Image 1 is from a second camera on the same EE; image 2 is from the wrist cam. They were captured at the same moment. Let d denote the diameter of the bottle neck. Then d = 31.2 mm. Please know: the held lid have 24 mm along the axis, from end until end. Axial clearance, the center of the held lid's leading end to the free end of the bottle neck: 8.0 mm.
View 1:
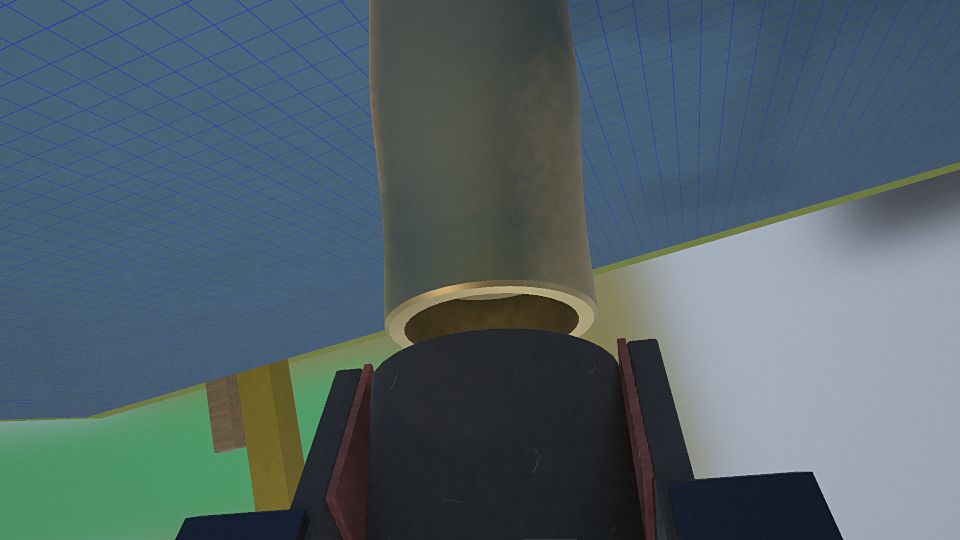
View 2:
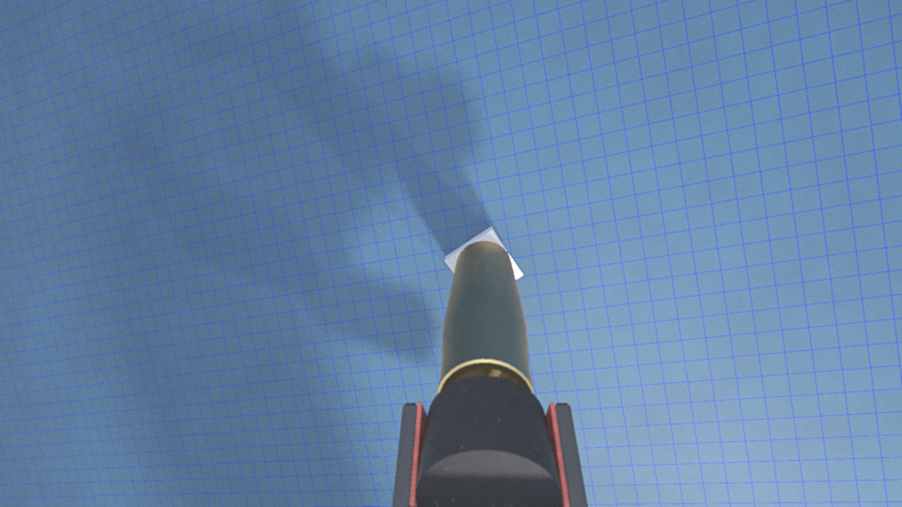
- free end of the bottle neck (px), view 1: [491, 328]
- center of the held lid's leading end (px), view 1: [495, 381]
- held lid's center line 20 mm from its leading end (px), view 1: [503, 529]
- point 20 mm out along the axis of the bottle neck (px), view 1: [502, 467]
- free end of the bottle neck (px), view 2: [485, 403]
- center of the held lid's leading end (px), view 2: [486, 421]
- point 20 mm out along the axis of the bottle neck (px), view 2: [486, 454]
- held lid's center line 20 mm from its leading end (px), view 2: [487, 486]
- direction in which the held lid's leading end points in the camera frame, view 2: [0.07, -0.39, 0.92]
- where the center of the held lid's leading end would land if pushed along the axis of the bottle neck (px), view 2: [485, 403]
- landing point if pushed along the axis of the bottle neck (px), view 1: [491, 328]
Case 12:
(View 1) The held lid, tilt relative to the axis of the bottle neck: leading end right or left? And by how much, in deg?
right, 1°
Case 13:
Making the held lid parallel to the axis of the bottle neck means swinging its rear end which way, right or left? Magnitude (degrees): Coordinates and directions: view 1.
right, 1°
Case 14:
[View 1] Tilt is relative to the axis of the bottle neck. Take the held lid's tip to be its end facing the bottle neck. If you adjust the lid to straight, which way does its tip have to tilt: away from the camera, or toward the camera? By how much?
Toward the camera, 5 degrees
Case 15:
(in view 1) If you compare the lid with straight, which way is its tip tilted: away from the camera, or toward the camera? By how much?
Away from the camera, 5 degrees
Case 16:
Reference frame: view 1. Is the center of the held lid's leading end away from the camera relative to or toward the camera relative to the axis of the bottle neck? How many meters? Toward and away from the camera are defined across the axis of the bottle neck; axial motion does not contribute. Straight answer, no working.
0.000 m
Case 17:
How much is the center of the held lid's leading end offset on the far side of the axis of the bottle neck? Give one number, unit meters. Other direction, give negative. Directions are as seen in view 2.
0.000
